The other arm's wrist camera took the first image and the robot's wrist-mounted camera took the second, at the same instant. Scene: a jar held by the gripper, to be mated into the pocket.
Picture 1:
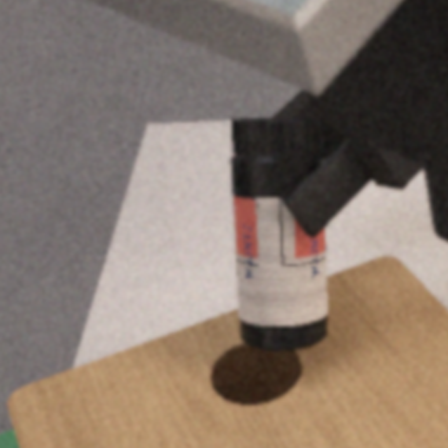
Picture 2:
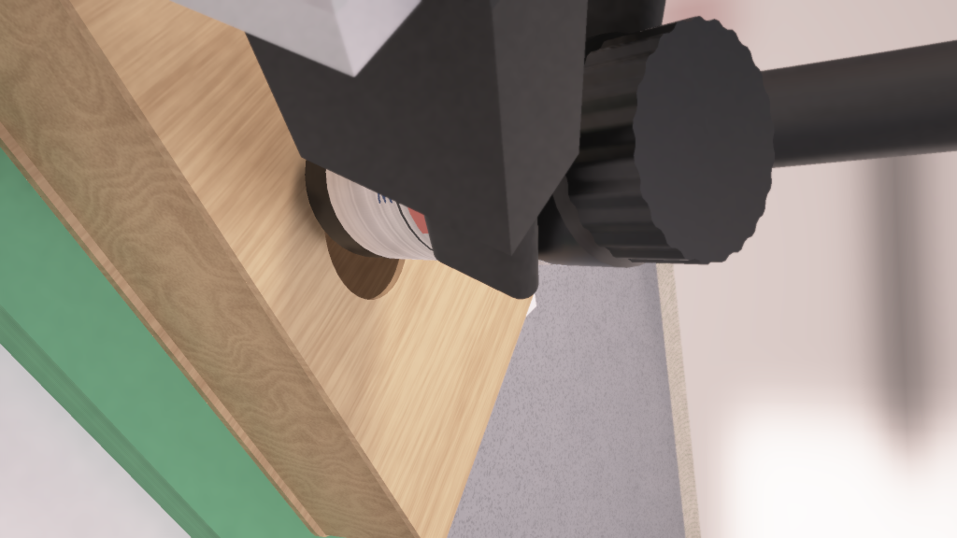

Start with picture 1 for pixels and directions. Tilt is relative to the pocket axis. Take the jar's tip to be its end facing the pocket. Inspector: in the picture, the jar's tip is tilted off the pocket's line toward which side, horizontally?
Left
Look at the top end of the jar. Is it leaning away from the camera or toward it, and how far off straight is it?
Away from the camera, 25 degrees
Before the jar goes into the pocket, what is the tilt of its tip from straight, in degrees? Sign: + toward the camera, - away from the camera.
+25°
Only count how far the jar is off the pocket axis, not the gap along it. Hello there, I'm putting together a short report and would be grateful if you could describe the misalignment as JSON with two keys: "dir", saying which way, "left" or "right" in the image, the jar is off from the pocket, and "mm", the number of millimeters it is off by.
{"dir": "right", "mm": 13}
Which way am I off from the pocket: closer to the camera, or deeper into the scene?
Deeper into the scene.
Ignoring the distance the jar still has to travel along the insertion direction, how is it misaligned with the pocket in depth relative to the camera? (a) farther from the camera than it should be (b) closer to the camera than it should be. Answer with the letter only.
a
